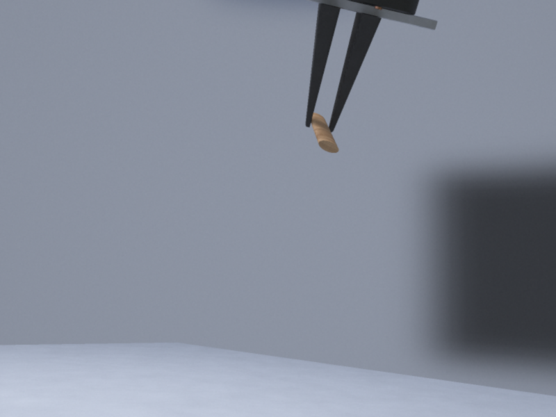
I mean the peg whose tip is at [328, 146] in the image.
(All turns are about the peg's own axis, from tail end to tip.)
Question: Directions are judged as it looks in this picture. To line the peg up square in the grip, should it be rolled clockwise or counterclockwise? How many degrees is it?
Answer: 12° counterclockwise
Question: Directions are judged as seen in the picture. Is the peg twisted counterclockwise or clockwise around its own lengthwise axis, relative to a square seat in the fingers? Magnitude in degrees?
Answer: 12° clockwise
